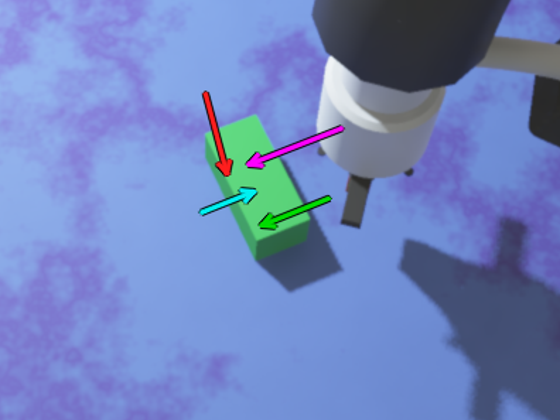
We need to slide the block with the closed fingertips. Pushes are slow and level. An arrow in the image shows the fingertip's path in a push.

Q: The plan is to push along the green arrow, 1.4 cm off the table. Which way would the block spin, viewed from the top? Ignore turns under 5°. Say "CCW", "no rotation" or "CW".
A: CW
